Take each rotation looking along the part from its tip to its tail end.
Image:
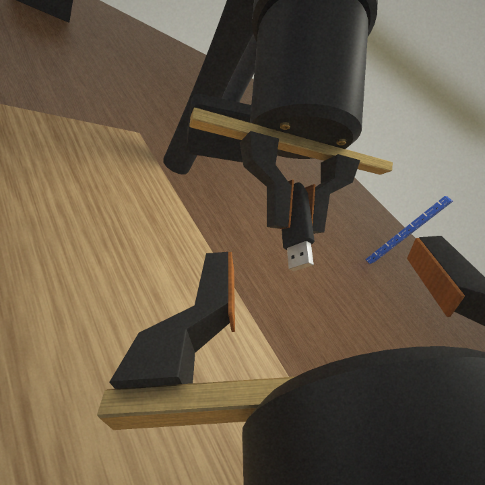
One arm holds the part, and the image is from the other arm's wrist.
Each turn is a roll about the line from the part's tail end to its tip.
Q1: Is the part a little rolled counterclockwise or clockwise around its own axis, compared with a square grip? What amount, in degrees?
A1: 24.7° clockwise
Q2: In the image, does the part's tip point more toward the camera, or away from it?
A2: Toward
